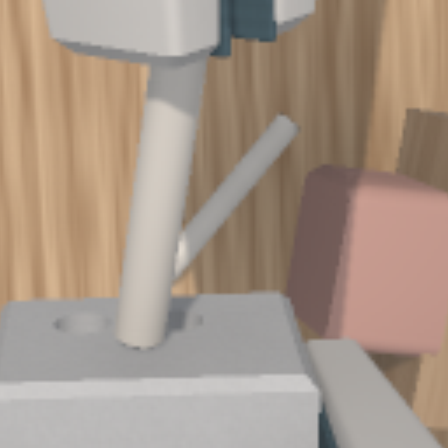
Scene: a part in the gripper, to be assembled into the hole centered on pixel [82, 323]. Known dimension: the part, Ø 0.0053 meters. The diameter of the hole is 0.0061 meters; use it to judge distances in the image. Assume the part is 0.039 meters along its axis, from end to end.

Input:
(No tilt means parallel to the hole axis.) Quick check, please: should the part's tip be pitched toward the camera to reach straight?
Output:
Yes
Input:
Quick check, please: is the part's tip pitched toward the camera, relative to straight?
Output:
No
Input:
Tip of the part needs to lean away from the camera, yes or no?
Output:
No
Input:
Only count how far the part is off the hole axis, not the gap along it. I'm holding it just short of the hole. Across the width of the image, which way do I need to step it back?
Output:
To the left.
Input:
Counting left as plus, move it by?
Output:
5.9 mm
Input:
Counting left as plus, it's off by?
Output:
-5.9 mm
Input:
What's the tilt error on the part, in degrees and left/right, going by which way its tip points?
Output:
8° left
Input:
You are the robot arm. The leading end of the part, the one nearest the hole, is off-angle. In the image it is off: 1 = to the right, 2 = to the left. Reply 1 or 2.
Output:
2
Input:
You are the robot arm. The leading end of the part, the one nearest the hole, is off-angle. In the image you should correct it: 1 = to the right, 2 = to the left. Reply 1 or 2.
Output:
1
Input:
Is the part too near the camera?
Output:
Yes
